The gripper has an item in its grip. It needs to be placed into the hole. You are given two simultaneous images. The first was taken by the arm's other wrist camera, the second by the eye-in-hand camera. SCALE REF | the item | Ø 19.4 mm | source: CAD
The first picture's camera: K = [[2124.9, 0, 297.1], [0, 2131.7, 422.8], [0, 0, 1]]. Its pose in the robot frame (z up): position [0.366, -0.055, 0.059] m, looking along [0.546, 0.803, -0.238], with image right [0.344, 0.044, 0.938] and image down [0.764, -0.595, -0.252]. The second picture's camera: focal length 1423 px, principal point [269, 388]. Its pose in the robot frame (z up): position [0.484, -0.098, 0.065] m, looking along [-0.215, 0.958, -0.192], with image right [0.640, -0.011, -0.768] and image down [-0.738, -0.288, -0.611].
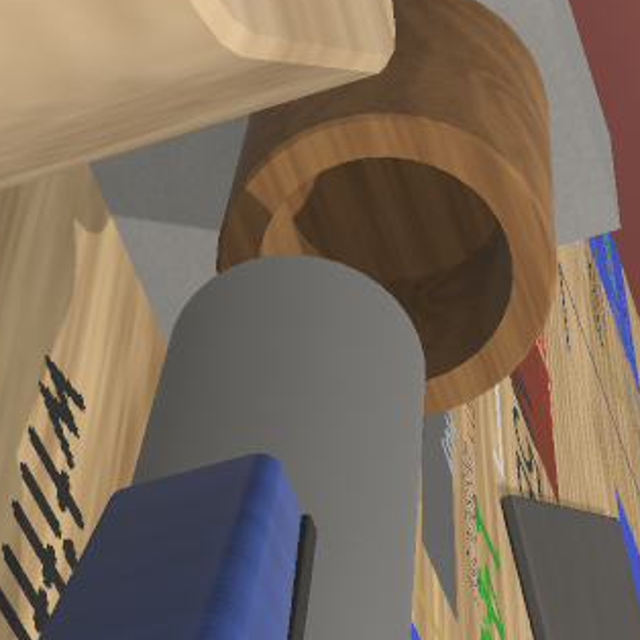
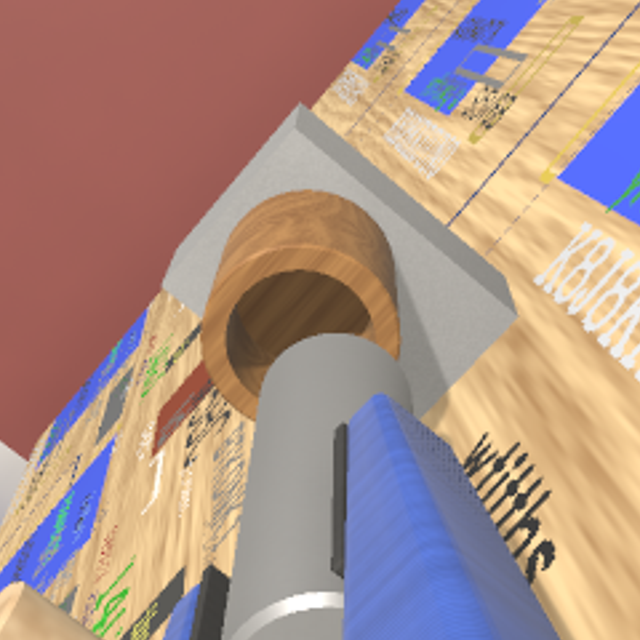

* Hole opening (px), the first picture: [385, 274]
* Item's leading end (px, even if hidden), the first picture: [296, 365]
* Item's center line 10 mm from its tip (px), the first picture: [285, 435]
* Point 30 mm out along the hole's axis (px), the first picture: [364, 478]
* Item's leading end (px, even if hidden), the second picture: [335, 402]
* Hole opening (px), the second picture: [300, 341]
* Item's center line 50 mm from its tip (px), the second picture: [331, 598]
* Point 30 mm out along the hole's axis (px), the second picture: [290, 429]
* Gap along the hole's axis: 11.2 mm
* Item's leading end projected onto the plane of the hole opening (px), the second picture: [336, 371]
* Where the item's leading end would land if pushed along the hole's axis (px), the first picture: [307, 296]
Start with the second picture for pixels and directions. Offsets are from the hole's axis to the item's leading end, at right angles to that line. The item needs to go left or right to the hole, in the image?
Left
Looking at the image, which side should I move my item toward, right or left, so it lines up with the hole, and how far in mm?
Left, 5.2 mm
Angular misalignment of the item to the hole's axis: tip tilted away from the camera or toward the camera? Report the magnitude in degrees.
0°
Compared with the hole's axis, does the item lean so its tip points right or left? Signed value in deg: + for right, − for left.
0
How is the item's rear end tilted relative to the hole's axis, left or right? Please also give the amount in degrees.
0°
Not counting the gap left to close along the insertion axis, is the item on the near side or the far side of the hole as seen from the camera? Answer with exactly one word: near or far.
far
